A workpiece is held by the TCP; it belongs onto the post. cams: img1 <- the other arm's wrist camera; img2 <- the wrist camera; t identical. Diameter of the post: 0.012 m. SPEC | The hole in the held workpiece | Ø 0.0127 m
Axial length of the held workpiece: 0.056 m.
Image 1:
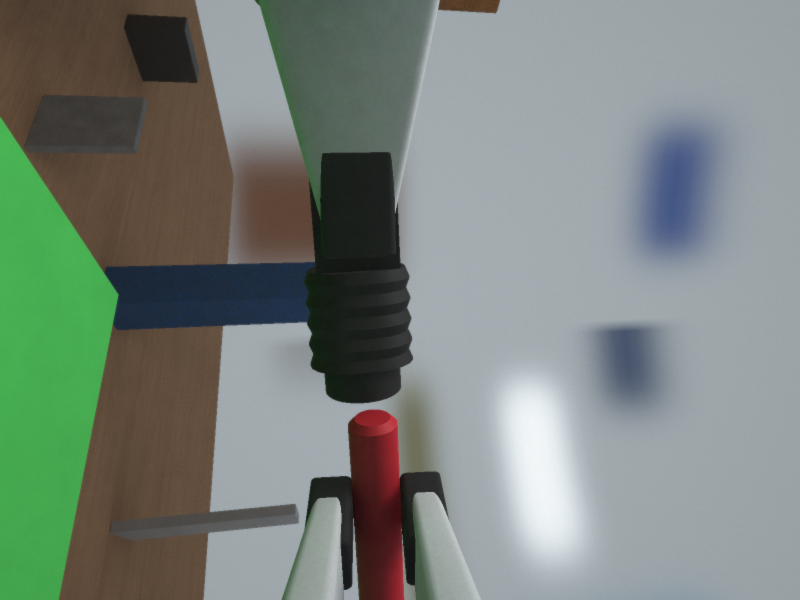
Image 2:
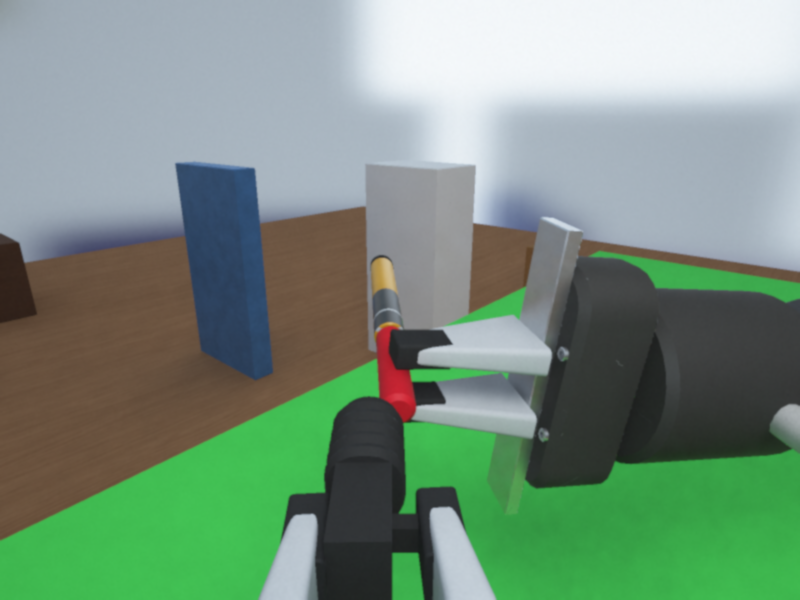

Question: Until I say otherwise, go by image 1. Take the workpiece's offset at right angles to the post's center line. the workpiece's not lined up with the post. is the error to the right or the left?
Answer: to the left

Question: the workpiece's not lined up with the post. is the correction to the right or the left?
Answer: to the right

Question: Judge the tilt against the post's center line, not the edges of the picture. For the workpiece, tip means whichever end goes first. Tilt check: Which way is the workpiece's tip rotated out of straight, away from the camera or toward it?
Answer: The tip is rotated 3.1° toward the camera.

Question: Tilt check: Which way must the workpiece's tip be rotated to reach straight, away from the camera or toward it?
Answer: The tip must be rotated 3.1° away from the camera.

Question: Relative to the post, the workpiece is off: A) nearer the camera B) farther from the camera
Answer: B

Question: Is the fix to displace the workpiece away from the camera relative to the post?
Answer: No

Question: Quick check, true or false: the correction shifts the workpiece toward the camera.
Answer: True
